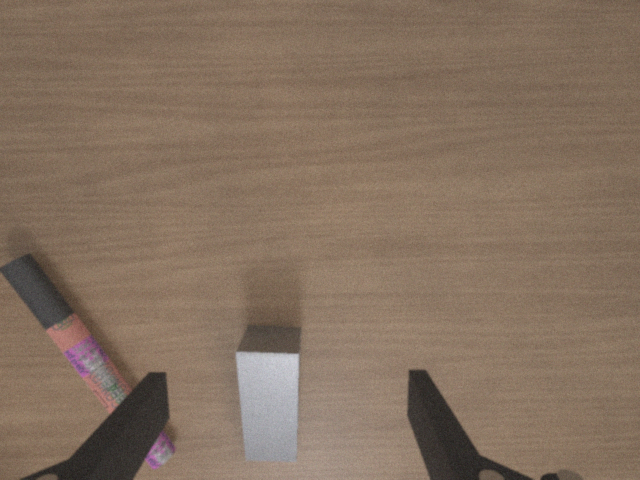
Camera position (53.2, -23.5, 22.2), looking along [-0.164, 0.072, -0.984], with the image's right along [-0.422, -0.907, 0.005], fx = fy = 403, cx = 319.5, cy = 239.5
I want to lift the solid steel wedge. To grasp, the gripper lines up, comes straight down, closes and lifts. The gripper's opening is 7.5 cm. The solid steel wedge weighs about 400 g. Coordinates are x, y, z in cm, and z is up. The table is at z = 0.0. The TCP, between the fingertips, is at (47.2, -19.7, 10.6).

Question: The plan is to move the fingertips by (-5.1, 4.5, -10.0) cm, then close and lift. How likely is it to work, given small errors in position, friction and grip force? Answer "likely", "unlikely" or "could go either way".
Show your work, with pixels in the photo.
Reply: Open fingertips: (205, 401) and (333, 400)
Their height above the table: 0.6 cm
Way in: clear.
The fingers overlap it by 1.6 cm from their tips.
Width at the pads: 3.1 cm
Once gripped, the pads press on it head-on.
Weight: about 400 g
Center of mass: (271, 385), 1.2 cm horizontally from the middle of where it's gripped
The pads can hold that.
Answer: likely

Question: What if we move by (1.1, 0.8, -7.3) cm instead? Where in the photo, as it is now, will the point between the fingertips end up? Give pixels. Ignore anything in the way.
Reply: (274, 299)

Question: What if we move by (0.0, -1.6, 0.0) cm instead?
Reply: (334, 374)
